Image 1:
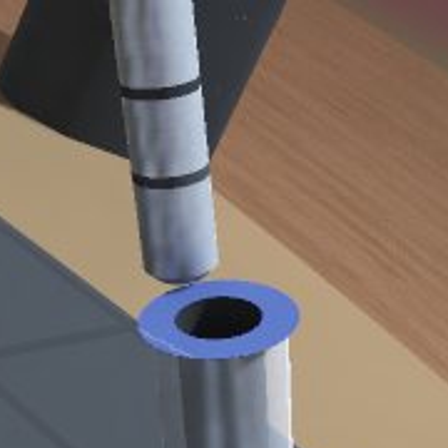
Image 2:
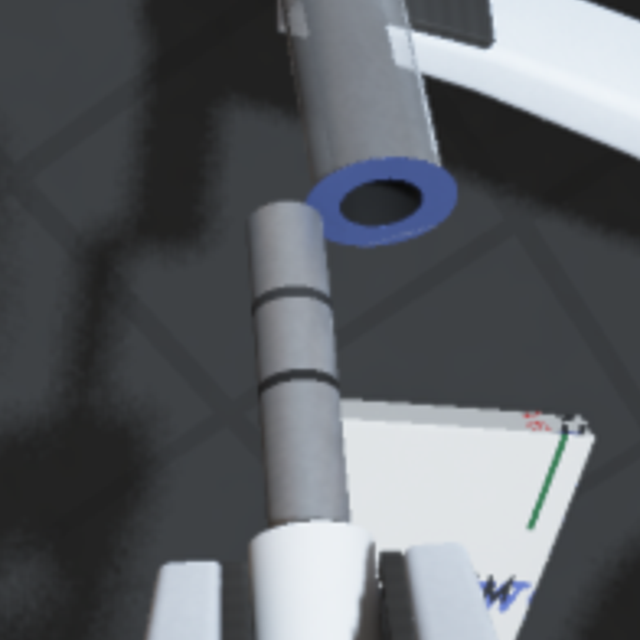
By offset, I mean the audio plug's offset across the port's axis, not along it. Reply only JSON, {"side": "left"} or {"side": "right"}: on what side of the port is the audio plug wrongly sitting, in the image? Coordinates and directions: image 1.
{"side": "left"}
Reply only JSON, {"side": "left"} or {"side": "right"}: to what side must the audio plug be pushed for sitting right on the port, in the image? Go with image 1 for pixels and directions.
{"side": "right"}
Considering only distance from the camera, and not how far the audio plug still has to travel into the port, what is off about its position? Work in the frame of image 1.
It is too far from the camera
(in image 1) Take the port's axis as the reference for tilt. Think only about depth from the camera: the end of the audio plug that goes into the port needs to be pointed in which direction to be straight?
Away from the camera
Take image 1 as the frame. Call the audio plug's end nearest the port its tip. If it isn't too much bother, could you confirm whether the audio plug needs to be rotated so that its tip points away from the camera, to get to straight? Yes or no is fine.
Yes
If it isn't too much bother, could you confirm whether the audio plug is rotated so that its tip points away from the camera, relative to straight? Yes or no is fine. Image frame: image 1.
No
